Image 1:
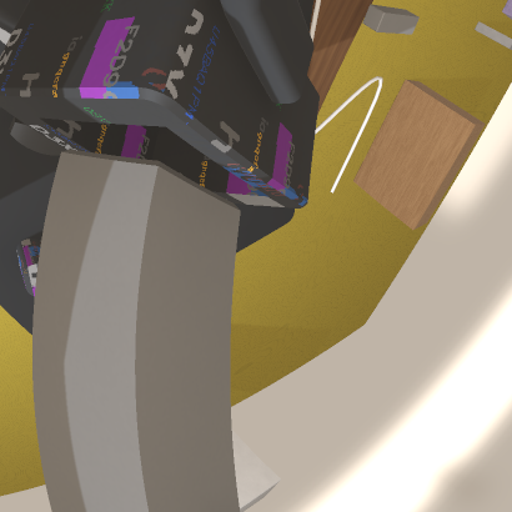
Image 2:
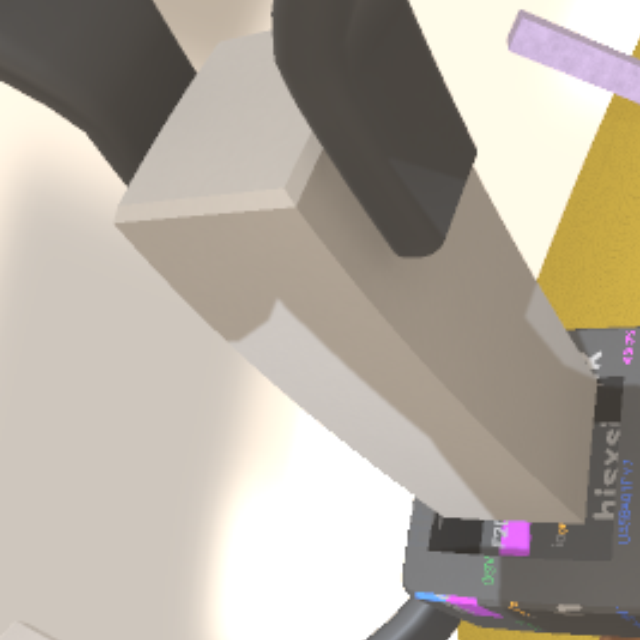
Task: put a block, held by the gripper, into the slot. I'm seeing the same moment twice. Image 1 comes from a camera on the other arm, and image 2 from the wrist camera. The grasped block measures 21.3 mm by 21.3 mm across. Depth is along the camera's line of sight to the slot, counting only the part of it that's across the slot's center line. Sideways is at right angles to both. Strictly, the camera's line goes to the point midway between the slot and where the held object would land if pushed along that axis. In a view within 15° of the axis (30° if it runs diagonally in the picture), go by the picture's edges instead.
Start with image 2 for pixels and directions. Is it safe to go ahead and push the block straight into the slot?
Yes. It's lined up and straight, so slide it straight in.
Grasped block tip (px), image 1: (151,179)
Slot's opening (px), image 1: (153,163)
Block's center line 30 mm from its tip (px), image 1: (131,376)
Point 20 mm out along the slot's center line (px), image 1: (132,296)
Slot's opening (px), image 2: (525,464)
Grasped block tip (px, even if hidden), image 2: (522,451)
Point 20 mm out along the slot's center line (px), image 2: (465,401)
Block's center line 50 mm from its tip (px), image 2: (332,230)
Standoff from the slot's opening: 2.3 mm
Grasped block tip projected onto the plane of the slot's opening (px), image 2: (528,457)
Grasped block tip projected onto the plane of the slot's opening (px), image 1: (155,165)
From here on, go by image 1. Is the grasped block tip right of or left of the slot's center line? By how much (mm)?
Right, 0.4 mm
